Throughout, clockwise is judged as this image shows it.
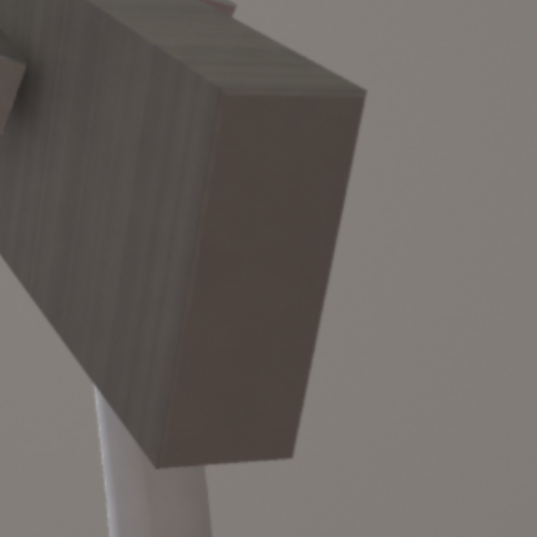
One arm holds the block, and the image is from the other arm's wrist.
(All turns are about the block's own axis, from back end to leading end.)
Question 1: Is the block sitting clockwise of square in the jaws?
No

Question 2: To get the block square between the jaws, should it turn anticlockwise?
No
